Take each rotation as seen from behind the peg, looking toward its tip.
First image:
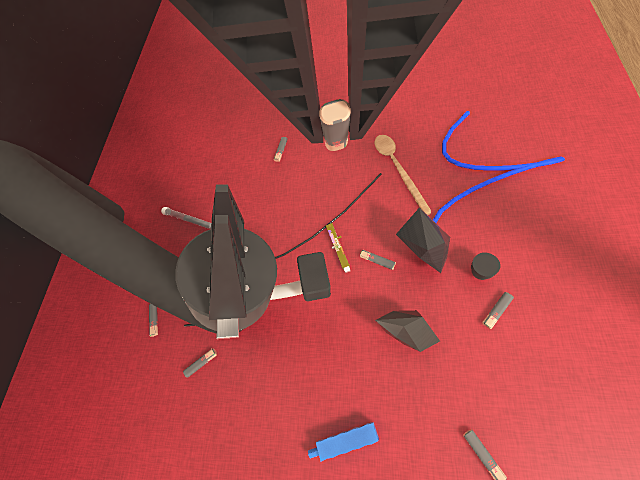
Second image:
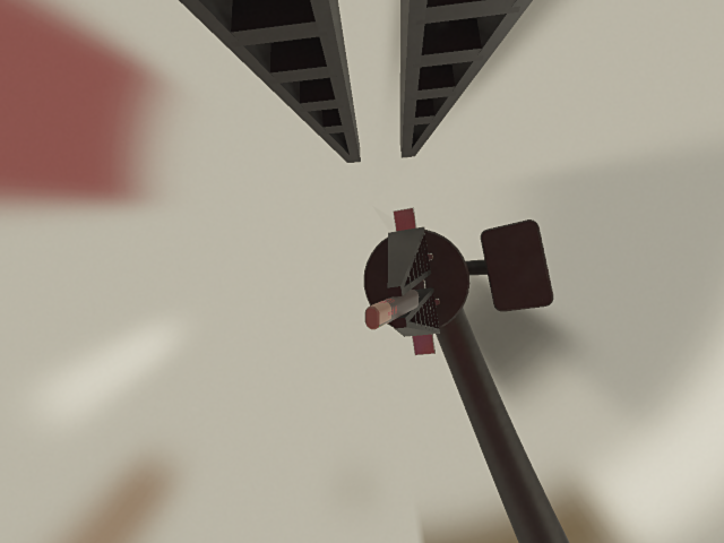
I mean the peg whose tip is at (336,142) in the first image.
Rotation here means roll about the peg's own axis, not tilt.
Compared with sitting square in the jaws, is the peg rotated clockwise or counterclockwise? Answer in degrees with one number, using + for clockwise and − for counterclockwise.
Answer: -11

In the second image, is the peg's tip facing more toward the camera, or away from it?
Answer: Toward
